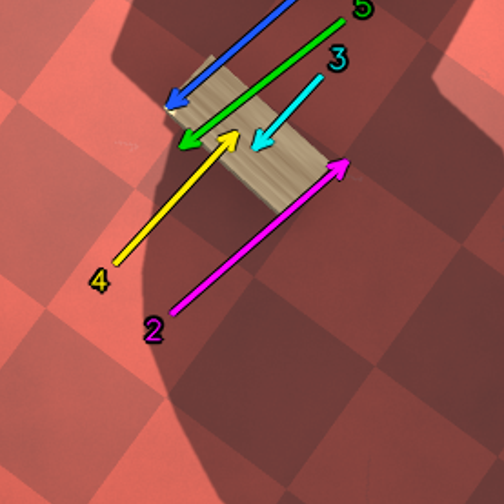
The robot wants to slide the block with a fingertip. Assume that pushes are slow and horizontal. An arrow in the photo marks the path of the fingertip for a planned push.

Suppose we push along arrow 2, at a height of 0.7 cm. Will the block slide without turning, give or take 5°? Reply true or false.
false
